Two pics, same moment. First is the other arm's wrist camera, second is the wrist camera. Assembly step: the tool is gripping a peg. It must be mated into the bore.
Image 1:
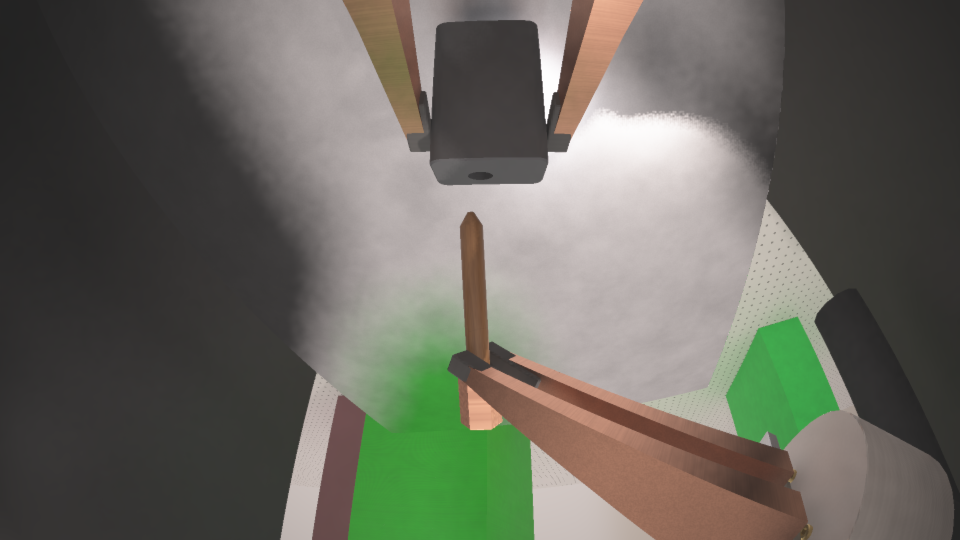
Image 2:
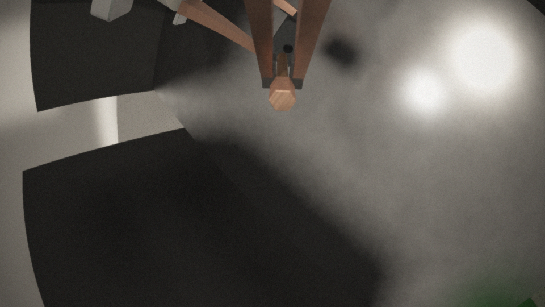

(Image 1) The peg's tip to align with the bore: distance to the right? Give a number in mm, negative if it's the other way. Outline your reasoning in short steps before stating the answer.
Tip at (470, 212), bore at (480, 176)
Gap along the axis ≈ 14.6 mm
Pushed straight in, it lands at (470, 174)
Its miss has a component of 9.8 px to the left
Scale that way ≈ 2.69 px/mm
Offset = 9.8 / 2.69 = 3.6 mm
Answer: 3.6

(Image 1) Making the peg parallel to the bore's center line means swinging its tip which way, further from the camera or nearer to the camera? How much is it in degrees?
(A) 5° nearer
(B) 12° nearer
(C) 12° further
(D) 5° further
D

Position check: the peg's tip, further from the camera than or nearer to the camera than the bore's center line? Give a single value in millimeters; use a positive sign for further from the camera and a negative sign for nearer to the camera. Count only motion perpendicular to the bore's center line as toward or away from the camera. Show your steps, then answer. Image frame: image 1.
Image 1: tip at (470, 212), bore at (480, 176)
Image 2: tip at (282, 55), bore at (287, 48)
Let g be the gap along the axis, d the offset away from image 1's camera, and s the offset to the right in image 1
s ≈ -3.7 mm
In image 1 it looks 13.0 mm out along the axis: 0.94 g + 0.33 d = 13.0
In image 2 it looks -3.3 mm across the axis (right is positive): 0.93 d + 0.37 s = -3.3
Solving: g = 14.6 mm, d = -2.1 mm
Answer: -2.1

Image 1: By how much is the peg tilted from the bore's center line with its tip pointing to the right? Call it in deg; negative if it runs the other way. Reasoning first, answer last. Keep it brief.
Tip at (470, 212)
50 mm back along its center line: (477, 350)
If it were straight, that would be at (471, 352)
The difference has a component of 6.0 px to the right
At about 2.81 px/mm, that's 6.0 / 2.81 = 2.1 mm
Its back end leans asin(2.1 / 50) = 2° that way, so its tip points to the left
Answer: -2
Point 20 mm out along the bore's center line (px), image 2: (286, 55)
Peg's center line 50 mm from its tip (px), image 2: (282, 79)
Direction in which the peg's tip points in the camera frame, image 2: [0.03, -0.69, 0.72]
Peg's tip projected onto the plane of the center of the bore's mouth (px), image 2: (283, 50)
